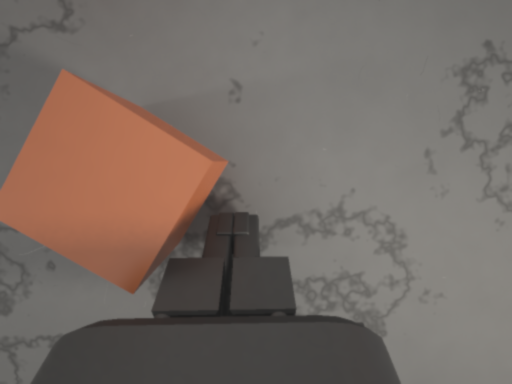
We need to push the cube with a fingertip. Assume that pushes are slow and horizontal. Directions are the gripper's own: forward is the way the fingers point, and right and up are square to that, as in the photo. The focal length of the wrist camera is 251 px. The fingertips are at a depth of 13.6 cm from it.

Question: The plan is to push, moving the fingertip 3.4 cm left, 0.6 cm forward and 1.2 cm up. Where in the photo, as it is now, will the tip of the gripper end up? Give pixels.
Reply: (171, 203)

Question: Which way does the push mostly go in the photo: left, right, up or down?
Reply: left

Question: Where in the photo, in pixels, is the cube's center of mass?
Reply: (137, 181)

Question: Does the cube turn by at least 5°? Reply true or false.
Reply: true
